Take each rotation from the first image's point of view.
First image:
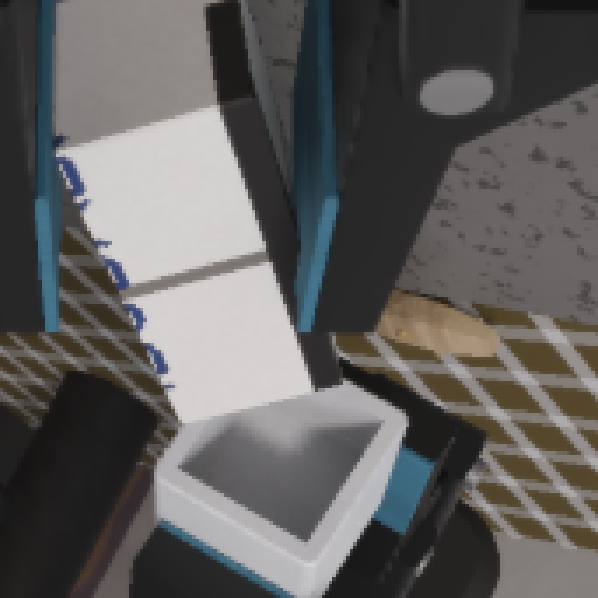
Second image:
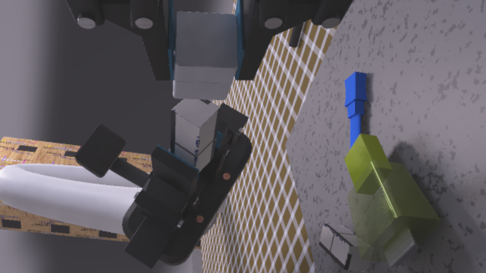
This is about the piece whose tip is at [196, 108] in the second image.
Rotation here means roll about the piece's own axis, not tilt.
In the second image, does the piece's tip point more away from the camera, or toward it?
Toward

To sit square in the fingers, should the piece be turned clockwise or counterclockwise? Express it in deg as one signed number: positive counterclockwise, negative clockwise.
-5
